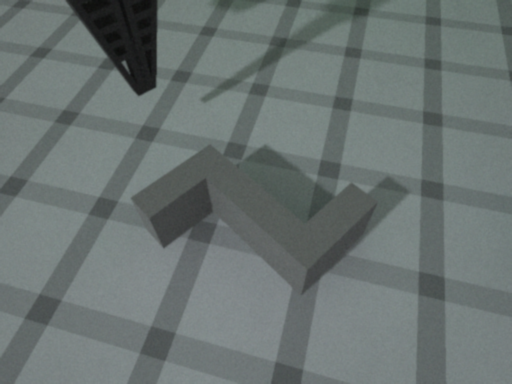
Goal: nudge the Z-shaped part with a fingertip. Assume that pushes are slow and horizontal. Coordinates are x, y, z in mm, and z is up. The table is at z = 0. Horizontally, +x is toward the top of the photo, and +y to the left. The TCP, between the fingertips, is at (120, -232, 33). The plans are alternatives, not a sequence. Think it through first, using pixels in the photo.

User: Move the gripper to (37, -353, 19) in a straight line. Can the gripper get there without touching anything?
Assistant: Path of the gripper's tip: (145, 89) to (372, 222)
Height above the table: 33 mm to 19 mm
After 125 mm, a finger hits the Z-shaped part at (351, 182).
Answer: No

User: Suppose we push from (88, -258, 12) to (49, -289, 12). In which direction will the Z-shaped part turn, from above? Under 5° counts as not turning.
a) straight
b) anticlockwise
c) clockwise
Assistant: Center of mass: (253, 216)
Path: (189, 153) to (242, 210)
Looking along the push, its line passes 1 mm right of the center of mass.
That leaves almost no lever to turn it.
Answer: a
